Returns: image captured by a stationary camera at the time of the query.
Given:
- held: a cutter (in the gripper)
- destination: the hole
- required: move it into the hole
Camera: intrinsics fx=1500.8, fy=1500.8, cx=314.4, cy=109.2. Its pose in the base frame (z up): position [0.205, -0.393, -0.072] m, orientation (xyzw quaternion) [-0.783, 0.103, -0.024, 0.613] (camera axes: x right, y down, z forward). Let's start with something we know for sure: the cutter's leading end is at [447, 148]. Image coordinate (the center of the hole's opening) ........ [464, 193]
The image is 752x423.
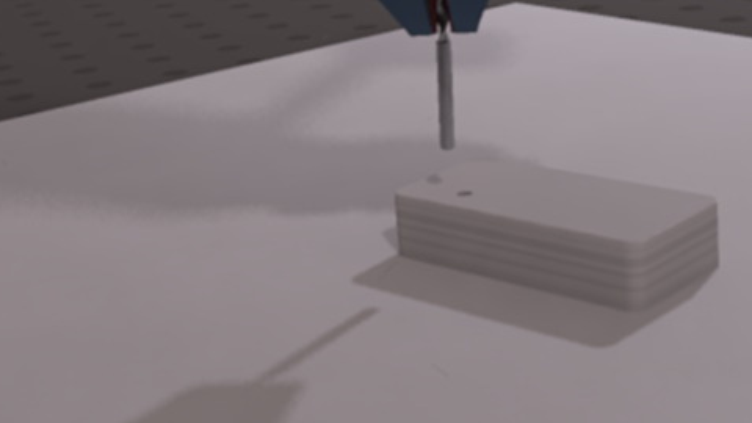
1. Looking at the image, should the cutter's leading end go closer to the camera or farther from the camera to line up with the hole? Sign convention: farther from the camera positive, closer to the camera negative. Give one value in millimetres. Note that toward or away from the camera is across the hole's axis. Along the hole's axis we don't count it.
1.1
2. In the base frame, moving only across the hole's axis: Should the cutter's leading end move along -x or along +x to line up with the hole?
+x
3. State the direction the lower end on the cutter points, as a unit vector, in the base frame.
[-0.02, 0.03, -1.00]
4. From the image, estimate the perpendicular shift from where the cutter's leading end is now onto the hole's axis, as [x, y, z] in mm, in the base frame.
[3.0, 0.3, 0.0]
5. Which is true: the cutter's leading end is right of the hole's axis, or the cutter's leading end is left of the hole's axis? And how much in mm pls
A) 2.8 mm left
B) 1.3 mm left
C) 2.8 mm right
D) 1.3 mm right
A
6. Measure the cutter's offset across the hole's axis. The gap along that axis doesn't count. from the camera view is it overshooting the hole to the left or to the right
to the left
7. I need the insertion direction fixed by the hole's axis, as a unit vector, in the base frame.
[0.00, 0.00, -1.00]
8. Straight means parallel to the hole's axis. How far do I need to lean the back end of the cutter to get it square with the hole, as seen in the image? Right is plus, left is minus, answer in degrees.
-2°
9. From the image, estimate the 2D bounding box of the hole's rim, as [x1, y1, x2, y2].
[456, 191, 472, 196]
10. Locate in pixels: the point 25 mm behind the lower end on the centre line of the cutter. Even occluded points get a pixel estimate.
[443, 29]
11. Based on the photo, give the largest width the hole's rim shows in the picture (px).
16 px
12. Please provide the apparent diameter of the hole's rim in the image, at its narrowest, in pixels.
5 px
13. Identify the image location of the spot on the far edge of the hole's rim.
[464, 191]
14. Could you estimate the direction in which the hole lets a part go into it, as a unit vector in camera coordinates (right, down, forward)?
[0.09, 0.96, 0.25]
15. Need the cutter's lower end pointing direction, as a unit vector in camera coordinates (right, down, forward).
[0.06, 0.96, 0.27]
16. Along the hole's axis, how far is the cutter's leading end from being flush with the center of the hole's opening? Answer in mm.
10.3 mm
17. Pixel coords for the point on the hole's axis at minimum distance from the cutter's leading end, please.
[461, 146]
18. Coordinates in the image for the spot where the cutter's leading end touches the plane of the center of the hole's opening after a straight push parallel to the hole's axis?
[450, 196]
